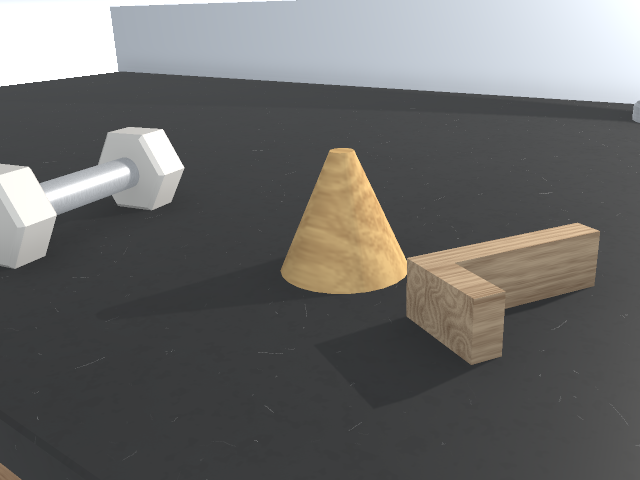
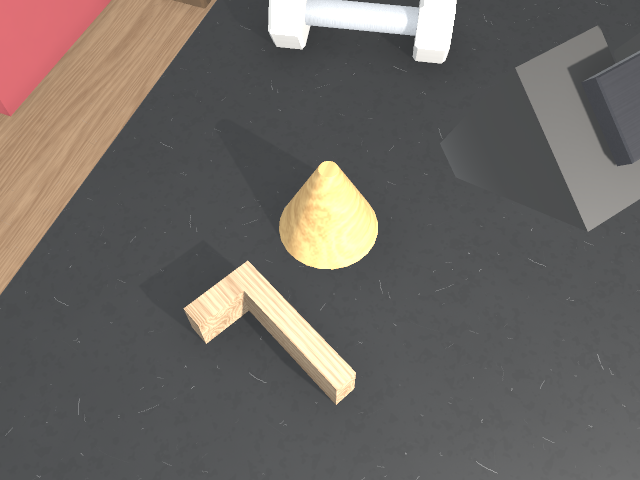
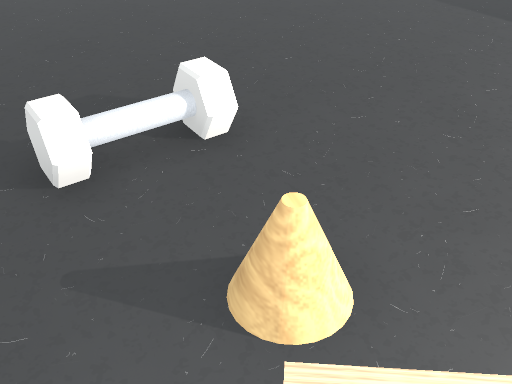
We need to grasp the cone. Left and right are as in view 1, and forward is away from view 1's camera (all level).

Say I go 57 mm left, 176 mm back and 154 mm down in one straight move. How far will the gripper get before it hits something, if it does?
All the way
